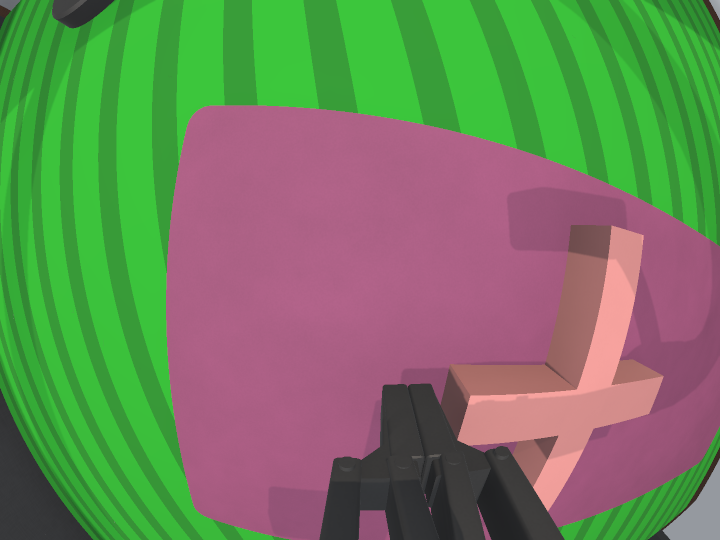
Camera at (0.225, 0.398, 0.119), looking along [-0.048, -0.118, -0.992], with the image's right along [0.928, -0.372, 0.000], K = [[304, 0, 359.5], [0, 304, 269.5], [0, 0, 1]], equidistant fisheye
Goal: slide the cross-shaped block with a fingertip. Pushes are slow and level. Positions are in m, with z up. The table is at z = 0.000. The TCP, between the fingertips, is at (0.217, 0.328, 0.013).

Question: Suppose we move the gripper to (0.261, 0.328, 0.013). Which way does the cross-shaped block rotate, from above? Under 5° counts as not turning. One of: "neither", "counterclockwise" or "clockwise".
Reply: clockwise
